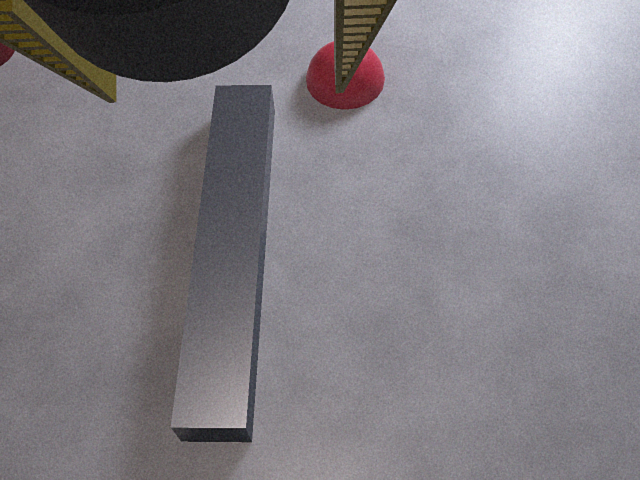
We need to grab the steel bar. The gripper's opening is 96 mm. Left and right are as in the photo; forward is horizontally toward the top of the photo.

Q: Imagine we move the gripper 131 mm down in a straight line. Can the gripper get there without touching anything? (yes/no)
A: yes
